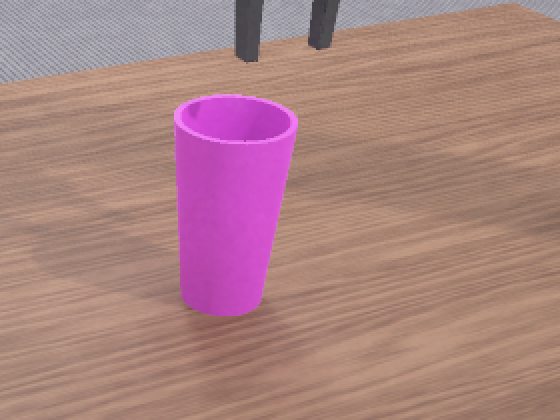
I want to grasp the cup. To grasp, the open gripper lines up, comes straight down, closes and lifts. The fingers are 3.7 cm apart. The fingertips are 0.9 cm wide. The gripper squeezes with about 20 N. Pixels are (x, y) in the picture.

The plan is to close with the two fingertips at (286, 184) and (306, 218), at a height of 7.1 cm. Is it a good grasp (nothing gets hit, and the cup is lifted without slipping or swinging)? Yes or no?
No
